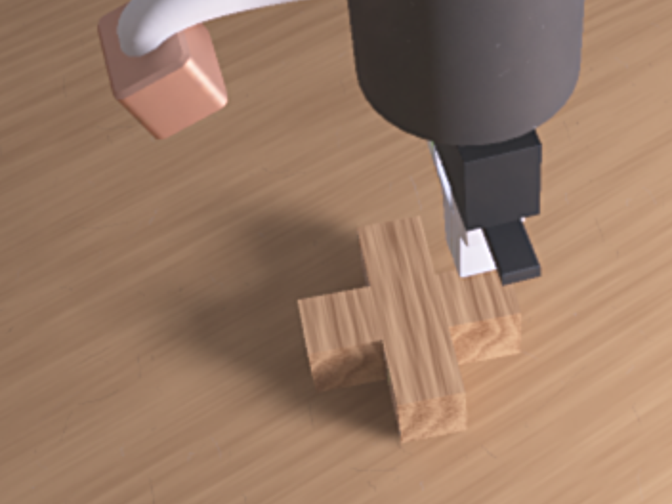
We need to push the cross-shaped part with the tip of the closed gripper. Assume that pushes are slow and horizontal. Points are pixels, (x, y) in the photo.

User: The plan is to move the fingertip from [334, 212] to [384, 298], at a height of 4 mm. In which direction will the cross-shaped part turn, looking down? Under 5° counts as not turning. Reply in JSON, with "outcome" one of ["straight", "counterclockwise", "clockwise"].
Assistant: {"outcome": "straight"}
